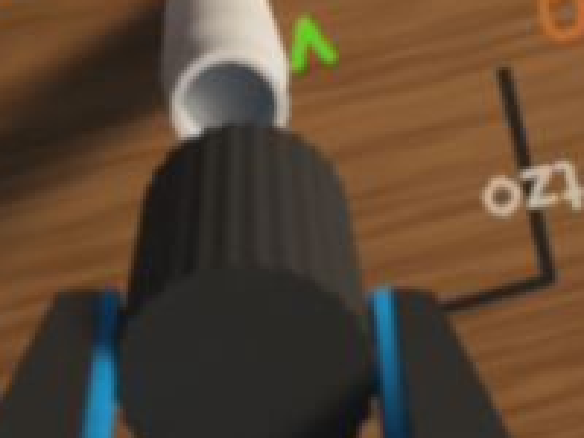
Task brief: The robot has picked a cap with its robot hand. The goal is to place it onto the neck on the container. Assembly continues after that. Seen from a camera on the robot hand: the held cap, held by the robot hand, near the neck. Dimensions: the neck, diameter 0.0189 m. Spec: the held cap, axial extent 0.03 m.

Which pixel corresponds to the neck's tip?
(228, 109)

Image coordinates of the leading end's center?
(245, 216)

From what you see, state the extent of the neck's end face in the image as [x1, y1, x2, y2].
[169, 51, 288, 166]

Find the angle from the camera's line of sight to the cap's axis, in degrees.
30.4 deg

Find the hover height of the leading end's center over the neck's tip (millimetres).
40 mm

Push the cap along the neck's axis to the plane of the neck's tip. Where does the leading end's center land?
(231, 111)

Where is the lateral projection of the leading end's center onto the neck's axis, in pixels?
(242, 214)

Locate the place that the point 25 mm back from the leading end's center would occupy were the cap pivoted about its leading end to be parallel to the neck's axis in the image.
(259, 323)

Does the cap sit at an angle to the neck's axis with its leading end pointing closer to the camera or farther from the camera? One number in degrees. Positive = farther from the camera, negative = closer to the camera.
-5.9

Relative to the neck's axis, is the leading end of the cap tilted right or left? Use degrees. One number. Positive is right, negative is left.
4.0

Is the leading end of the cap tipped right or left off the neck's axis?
right

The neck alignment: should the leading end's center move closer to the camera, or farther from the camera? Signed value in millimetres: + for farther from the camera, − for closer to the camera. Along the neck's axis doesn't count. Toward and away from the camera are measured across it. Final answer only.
0

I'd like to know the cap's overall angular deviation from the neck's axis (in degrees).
7.1 deg
